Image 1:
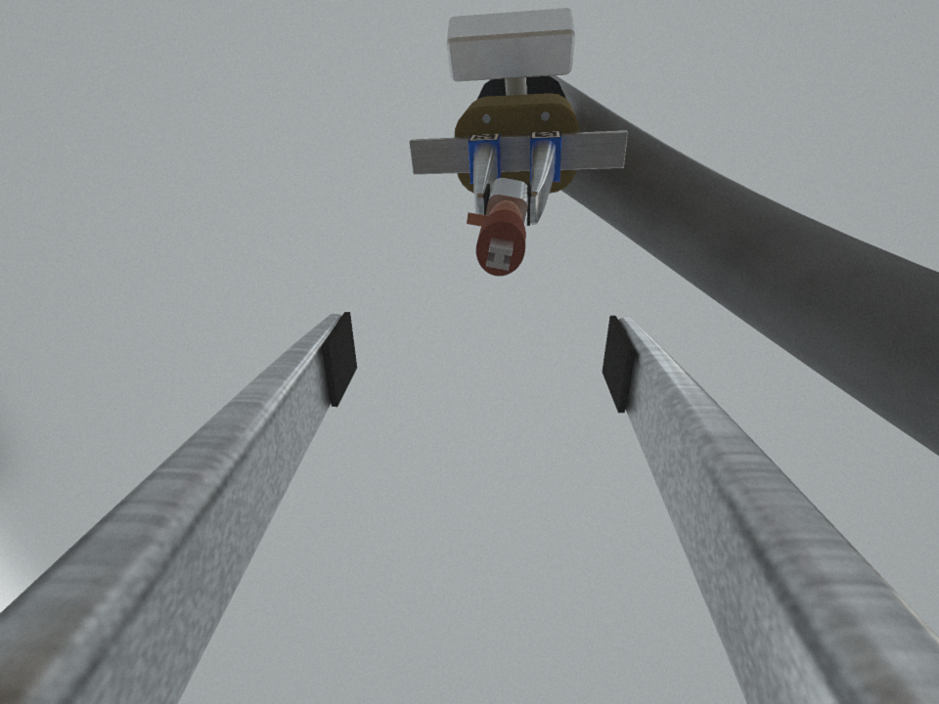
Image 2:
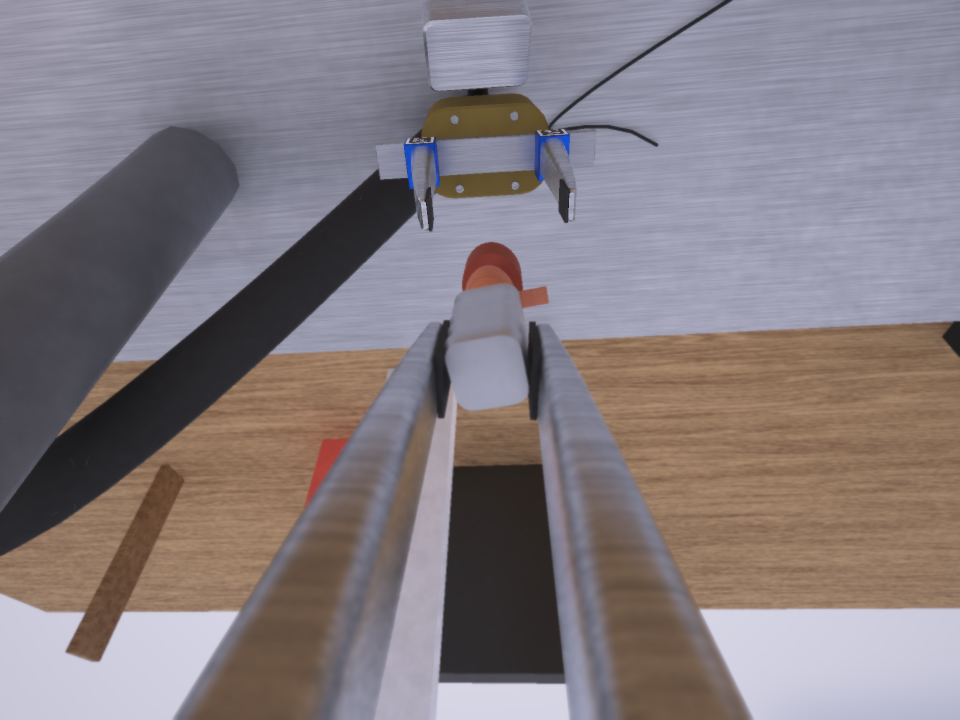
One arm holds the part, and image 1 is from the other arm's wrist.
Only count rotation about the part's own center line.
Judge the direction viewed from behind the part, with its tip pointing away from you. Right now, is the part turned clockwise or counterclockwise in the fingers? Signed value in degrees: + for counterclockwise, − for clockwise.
12

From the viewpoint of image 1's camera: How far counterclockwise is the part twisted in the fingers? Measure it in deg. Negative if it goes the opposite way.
-12

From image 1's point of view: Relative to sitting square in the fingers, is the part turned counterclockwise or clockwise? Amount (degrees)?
12° clockwise
